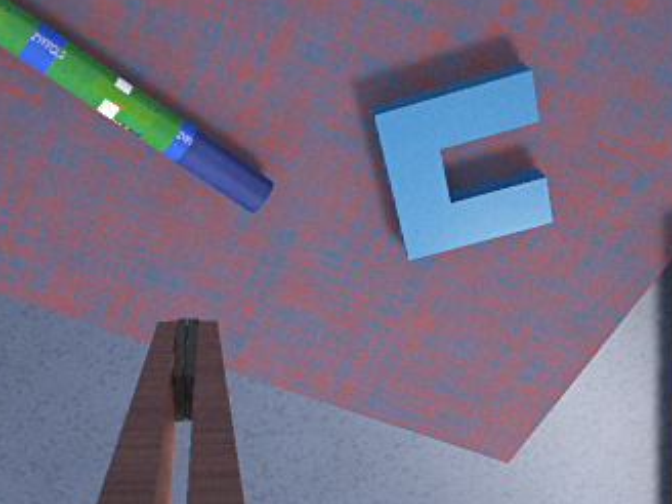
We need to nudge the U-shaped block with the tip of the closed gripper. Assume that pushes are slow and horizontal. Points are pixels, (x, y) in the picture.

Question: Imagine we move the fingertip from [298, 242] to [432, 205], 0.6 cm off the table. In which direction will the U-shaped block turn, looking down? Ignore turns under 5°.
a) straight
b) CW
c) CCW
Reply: c
